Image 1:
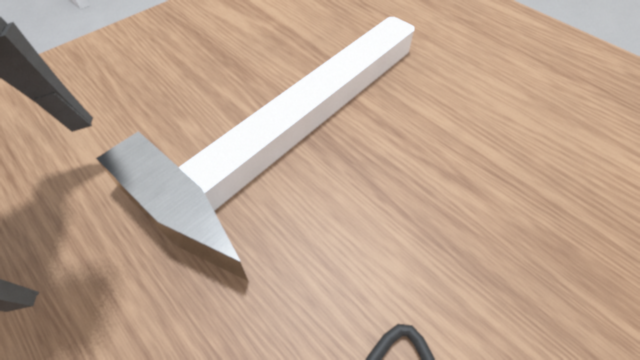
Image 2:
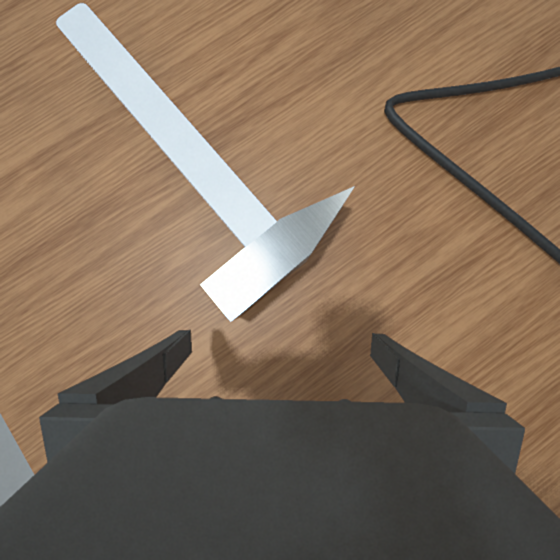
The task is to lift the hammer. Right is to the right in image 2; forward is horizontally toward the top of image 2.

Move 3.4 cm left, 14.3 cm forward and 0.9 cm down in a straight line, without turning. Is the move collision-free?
No
